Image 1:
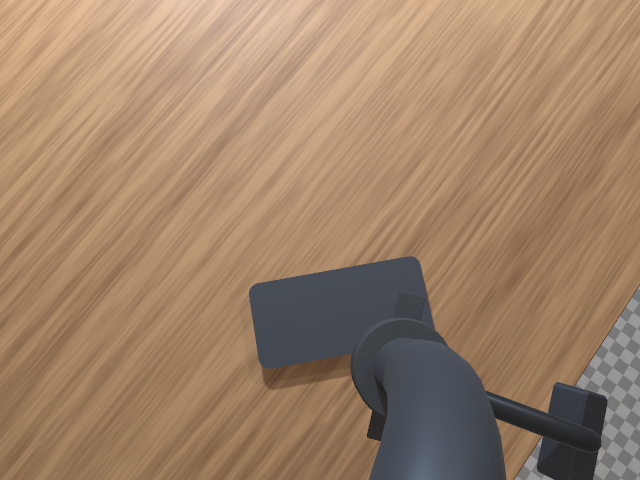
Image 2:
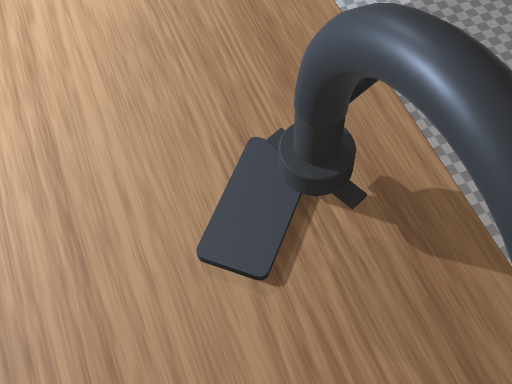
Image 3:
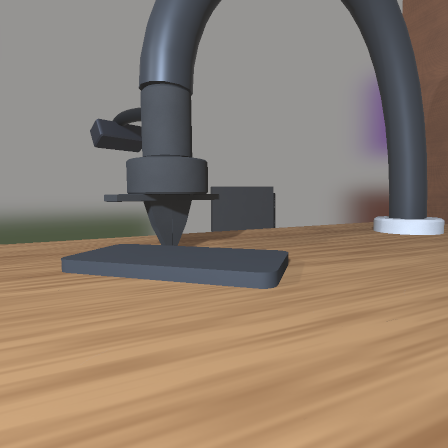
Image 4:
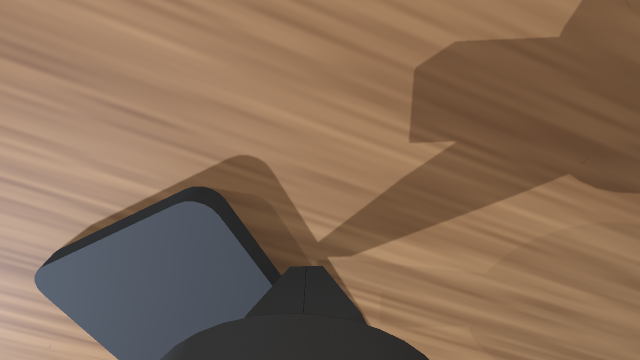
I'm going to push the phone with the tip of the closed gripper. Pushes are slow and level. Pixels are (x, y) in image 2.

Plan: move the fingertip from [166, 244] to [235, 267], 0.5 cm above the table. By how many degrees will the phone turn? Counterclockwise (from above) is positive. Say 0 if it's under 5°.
22
